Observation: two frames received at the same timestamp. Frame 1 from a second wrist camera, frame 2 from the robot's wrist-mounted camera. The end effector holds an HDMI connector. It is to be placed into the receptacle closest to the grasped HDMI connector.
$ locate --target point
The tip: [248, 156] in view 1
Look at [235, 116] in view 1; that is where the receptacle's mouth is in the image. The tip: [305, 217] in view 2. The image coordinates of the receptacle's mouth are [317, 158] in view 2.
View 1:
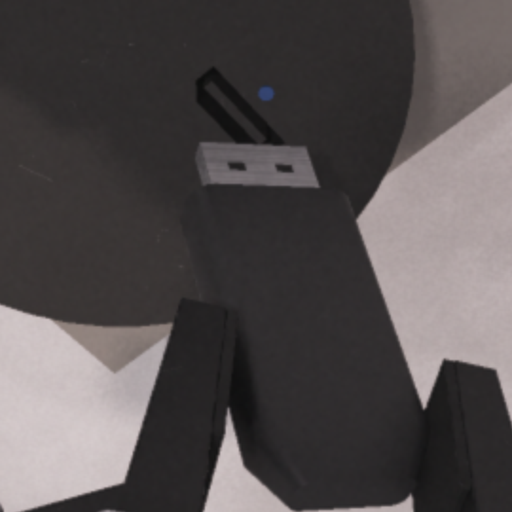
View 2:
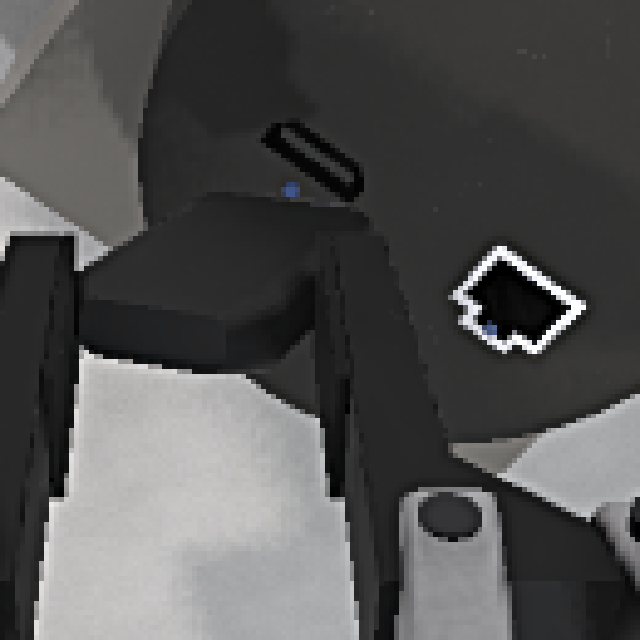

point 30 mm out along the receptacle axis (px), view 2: [316, 274]
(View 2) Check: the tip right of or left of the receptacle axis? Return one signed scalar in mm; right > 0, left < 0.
-1.4
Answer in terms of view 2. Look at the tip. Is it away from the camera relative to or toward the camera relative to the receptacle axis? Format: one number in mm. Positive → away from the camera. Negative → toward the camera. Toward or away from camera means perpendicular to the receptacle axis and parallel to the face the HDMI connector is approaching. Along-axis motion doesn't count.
+1.4
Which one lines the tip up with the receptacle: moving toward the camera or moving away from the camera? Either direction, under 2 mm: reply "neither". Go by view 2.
neither
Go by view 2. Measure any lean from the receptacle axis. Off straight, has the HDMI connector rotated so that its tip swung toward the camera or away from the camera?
Away from the camera
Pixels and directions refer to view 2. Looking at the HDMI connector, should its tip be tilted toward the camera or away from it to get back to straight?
toward
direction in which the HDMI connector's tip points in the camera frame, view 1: [-0.25, -0.80, 0.55]
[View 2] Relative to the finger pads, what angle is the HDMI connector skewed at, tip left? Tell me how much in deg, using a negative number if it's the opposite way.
-19
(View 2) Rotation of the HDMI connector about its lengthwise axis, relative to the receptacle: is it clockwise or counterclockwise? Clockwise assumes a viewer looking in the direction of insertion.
counterclockwise
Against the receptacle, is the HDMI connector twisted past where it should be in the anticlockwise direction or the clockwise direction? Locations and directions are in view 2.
anticlockwise
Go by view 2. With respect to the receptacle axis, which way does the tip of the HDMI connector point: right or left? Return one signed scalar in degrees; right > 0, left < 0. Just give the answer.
+15
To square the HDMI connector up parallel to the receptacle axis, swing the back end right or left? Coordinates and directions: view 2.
right
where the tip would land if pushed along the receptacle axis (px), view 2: [306, 169]
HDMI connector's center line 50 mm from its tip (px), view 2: [154, 334]
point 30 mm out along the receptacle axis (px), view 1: [235, 232]
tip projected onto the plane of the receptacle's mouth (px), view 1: [248, 108]
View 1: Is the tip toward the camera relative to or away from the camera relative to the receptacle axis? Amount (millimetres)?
toward, 1.1 mm
